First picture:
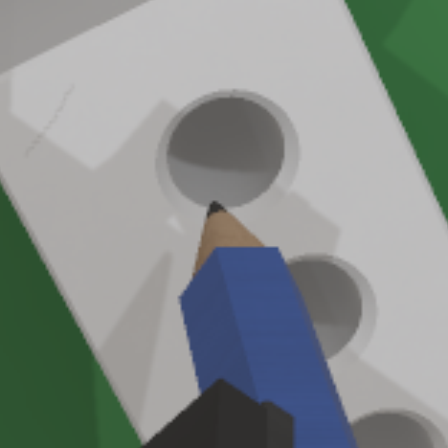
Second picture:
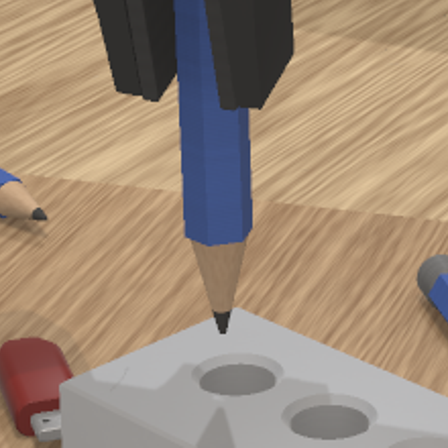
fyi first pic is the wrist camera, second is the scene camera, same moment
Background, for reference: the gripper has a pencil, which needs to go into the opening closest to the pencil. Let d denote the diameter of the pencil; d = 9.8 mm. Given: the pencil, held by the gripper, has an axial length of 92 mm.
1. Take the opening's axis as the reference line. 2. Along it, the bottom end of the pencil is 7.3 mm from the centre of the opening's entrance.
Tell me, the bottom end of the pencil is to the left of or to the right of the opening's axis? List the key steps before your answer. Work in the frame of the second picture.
Leading end at (222, 332), opening at (237, 373)
Gap along the axis ≈ 7.3 mm
Pushed straight in, it lands at (223, 379)
Its miss has a component of 13.9 px left
Scale that way ≈ 7.0 px/mm
Offset = 13.9 / 7.0 = 2.0 mm
=> left

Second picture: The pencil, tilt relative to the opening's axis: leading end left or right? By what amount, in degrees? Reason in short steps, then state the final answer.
Leading end at (222, 332)
30 mm back along its center line: (215, 135)
If it were straight, that would be at (217, 134)
The difference has a component of 2.9 px left
At about 7.26 px/mm, that's 2.9 / 7.26 = 0.4 mm
Its back end leans asin(0.4 / 30) = 1° that way, so its leading end points right
=> right, 1°

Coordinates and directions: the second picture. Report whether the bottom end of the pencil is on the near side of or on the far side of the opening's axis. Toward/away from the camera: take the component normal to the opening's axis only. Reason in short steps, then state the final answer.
The second picture: leading end at (222, 332), opening at (237, 373)
The first picture: leading end at (214, 206), opening at (228, 158)
Let g be the gap along the axis, d the offset away from the second picture's camera, and s the offset to the right in the second picture
s ≈ -2.0 mm
In the second picture it looks 5.8 mm out along the axis: 0.89 g + 0.45 d = 5.8
In the first picture it looks 3.3 mm out along the axis: 0.44 g - 0.72 d + 0.54 s = 3.3
Solving: g = 7.3 mm, d = -1.6 mm
=> near side
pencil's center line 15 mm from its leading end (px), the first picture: (240, 295)
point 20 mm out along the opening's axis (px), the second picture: (234, 245)
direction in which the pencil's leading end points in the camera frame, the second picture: [0.02, 0.96, 0.29]
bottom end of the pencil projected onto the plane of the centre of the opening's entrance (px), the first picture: (202, 170)
